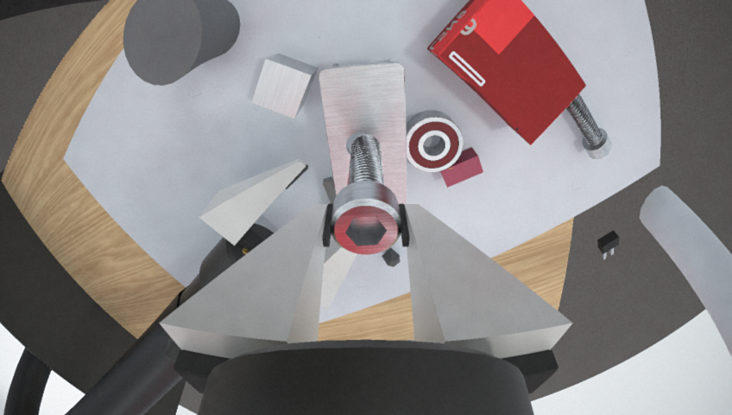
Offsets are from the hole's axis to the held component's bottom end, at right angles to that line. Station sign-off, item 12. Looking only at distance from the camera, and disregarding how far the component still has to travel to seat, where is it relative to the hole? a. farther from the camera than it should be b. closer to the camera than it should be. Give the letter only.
b
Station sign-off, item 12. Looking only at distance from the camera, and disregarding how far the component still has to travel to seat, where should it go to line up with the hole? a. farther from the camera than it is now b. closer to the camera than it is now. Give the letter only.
a
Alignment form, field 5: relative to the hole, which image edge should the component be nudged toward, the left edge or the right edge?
Left edge
